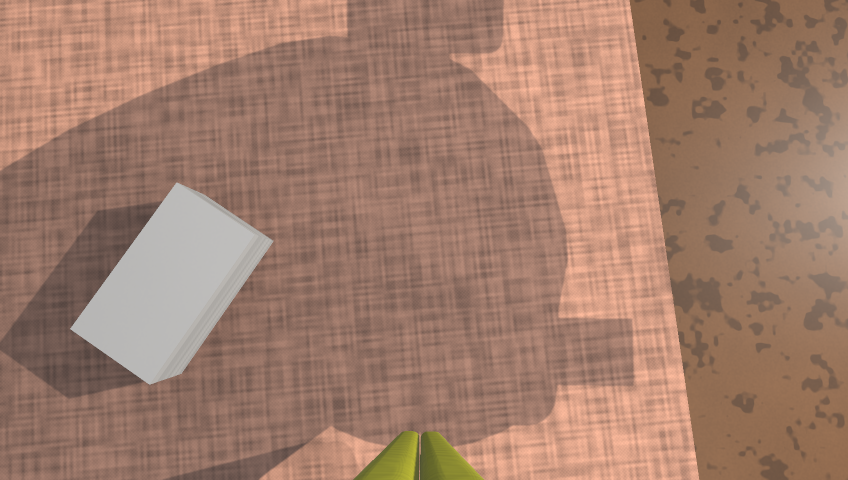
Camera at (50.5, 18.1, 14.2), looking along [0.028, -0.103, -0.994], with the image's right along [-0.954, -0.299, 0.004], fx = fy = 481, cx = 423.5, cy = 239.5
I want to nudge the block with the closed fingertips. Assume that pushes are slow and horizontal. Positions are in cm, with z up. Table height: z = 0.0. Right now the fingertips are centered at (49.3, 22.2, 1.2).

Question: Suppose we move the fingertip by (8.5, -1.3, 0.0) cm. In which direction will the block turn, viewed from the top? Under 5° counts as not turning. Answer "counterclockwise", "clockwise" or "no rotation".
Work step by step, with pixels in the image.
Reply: The push goes from (419, 457) to (130, 310).
In the image, it goes mostly left.
The center of mass is at (179, 281). Projected to the push's height, it's at (171, 281).
The push's line passes below the center of mass.
Pushing left, below the center of mass, turns it clockwise.
Answer: clockwise
